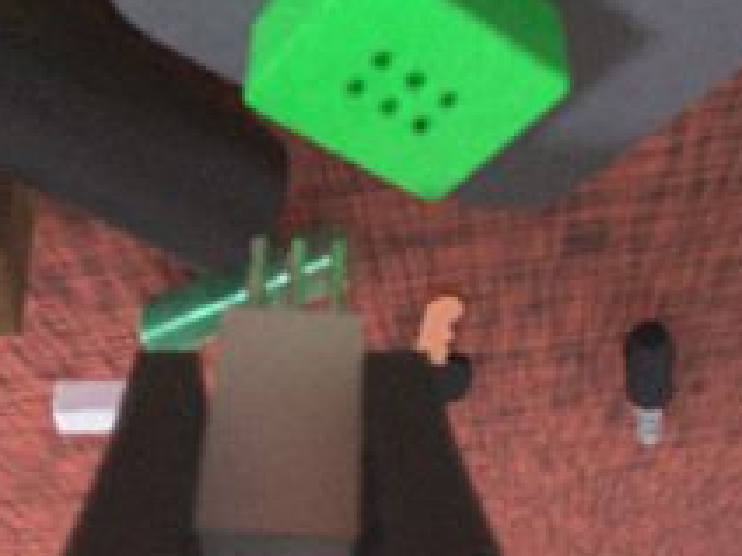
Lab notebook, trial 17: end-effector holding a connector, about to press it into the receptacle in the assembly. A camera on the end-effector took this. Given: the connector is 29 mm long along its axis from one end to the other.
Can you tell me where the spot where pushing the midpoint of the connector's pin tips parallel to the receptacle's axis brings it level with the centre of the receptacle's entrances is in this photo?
x=301, y=205

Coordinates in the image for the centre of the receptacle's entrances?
x=404, y=95

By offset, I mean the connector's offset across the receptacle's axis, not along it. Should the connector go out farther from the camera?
No

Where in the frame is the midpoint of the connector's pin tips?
x=298, y=256

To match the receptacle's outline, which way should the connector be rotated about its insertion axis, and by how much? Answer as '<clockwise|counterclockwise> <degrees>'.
clockwise 33

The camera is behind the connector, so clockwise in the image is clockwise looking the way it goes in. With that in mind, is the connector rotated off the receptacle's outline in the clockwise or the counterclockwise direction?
It's rotated off in the counterclockwise direction.

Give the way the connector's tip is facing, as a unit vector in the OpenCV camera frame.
[0.07, -0.80, 0.60]

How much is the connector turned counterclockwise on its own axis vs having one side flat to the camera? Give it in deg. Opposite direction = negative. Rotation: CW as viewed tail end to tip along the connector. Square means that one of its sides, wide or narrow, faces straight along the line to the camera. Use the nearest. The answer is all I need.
2

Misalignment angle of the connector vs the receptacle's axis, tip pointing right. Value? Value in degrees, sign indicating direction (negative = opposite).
0

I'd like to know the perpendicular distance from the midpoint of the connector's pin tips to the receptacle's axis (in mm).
16.3
